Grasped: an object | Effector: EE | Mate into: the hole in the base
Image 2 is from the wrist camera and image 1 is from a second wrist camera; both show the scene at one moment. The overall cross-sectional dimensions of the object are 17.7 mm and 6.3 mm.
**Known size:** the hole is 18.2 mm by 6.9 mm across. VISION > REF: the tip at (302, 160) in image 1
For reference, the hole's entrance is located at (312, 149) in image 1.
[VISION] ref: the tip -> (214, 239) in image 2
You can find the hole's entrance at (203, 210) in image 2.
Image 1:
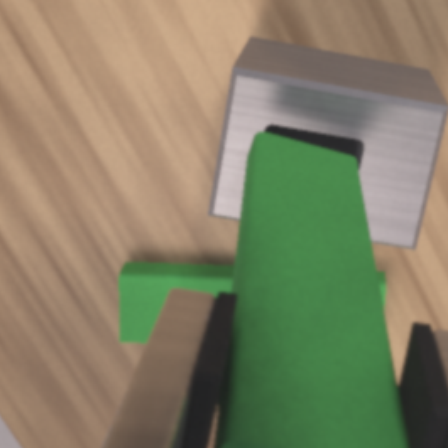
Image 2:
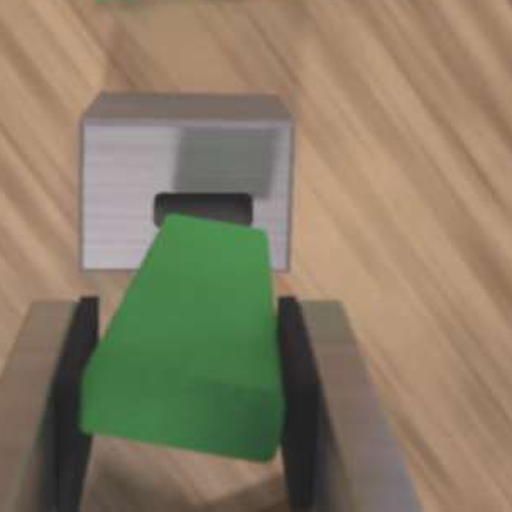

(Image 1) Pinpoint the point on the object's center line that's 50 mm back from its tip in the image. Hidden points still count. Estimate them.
(310, 401)

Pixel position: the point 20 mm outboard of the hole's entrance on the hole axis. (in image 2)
(204, 254)

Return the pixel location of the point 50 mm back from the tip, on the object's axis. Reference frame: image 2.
(188, 367)

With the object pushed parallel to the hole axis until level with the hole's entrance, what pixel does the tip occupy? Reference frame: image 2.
(212, 218)

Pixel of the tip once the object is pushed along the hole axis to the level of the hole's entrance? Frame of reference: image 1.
(304, 140)

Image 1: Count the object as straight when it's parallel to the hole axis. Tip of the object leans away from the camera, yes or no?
No

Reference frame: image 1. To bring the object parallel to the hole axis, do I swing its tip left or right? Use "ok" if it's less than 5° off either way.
ok

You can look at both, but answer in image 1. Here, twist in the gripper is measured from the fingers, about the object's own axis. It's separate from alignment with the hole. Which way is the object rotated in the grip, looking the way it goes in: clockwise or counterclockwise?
clockwise

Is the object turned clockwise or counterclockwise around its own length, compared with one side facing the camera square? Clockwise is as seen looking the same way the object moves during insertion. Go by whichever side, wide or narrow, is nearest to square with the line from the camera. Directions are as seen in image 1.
Clockwise

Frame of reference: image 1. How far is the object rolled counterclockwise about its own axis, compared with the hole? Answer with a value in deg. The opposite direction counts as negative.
-8

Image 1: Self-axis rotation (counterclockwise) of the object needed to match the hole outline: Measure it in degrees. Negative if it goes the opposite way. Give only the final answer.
8

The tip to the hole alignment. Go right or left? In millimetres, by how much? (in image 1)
Right, 2 mm

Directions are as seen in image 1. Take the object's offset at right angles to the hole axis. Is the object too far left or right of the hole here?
left

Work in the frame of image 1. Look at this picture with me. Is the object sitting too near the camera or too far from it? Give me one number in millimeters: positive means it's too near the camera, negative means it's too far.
+2 mm

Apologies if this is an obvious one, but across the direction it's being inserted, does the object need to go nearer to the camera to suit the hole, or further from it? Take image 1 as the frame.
further
